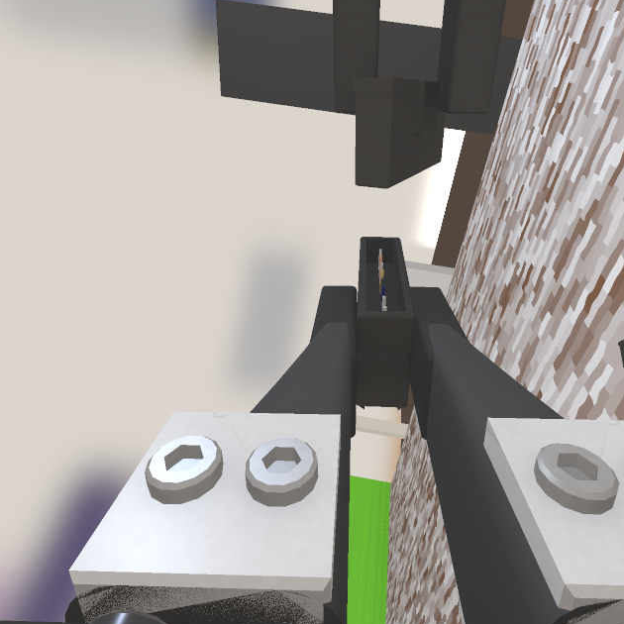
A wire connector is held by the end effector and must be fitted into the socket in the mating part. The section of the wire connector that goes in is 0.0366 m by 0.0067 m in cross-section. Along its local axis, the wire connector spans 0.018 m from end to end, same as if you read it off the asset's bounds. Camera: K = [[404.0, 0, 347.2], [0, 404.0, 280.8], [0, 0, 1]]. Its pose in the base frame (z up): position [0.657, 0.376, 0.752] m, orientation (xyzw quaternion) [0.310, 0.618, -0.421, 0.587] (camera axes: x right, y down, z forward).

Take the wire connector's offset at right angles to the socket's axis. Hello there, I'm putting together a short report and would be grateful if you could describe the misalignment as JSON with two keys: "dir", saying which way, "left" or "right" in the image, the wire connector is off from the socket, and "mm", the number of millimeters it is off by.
{"dir": "right", "mm": 3.6}
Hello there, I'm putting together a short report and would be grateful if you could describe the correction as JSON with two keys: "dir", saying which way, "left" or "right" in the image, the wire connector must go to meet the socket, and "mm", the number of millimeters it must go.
{"dir": "left", "mm": 3.6}
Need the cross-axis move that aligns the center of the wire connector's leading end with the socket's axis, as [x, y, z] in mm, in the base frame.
[0.4, 7.7, 3.7]
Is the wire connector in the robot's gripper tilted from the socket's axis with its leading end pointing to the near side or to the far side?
Near side
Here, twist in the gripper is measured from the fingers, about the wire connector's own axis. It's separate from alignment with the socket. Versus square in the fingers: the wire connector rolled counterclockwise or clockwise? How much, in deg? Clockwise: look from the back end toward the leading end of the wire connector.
Clockwise, 24.0 degrees
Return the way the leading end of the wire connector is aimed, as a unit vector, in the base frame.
[0.99, 0.04, -0.12]
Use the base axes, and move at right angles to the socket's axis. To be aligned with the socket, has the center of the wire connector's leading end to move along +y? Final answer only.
Yes
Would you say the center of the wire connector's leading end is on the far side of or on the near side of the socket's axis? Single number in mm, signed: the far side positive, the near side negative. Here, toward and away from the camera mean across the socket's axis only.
7.7
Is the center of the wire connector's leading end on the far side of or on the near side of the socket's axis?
Far side
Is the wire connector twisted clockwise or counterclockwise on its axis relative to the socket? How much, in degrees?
Clockwise, 24.0 degrees
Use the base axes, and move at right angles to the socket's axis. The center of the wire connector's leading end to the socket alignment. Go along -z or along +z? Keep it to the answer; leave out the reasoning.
+z
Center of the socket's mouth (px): (382, 268)
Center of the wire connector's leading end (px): (404, 172)
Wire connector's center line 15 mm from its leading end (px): (409, 97)
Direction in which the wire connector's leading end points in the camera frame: [0.00, 0.91, 0.42]
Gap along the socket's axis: 20.0 mm
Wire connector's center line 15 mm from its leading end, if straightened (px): (409, 97)
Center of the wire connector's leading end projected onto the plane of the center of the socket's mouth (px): (399, 255)
